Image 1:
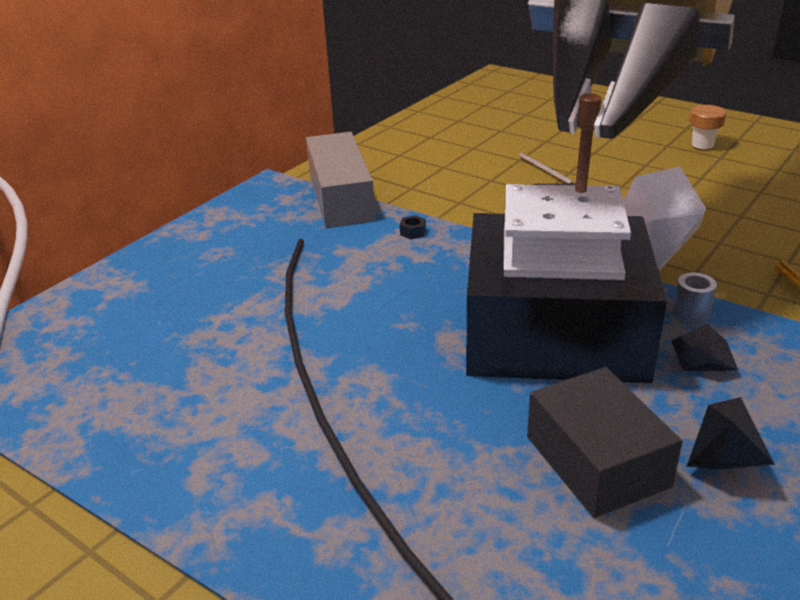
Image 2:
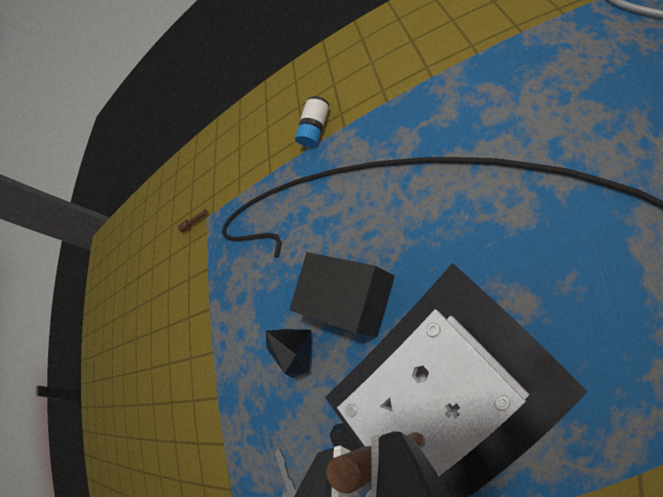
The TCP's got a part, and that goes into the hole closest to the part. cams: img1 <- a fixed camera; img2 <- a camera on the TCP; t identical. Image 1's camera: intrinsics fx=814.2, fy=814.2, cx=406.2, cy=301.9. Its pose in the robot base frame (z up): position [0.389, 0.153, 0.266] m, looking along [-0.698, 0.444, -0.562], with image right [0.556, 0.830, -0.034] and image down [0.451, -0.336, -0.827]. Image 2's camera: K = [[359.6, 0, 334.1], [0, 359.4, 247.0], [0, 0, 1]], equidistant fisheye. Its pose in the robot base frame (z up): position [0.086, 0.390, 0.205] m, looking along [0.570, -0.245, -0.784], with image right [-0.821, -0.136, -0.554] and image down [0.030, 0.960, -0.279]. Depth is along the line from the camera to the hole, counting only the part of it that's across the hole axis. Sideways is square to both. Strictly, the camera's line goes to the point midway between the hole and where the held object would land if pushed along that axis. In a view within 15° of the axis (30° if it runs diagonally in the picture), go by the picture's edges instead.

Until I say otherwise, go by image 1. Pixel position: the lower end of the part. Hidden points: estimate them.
(580, 190)
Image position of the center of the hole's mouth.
(584, 199)
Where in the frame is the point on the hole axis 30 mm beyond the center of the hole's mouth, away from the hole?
(589, 143)
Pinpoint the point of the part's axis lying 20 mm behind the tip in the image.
(584, 153)
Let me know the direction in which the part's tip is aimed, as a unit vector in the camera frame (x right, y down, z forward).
[0.02, 0.83, 0.56]
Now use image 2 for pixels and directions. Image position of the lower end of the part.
(415, 439)
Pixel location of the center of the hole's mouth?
(416, 441)
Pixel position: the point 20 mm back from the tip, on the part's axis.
(391, 452)
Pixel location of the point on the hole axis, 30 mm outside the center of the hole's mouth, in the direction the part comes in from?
(380, 459)
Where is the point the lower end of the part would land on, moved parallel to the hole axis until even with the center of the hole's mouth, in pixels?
(420, 437)
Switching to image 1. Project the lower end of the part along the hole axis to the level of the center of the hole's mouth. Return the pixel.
(579, 199)
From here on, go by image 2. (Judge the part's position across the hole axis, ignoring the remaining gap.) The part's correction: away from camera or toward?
Away from the camera.
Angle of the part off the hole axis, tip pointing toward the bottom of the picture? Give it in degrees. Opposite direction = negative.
0
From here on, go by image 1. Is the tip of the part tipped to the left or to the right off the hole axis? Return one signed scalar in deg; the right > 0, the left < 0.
-1
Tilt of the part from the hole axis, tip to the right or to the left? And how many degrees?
1° left
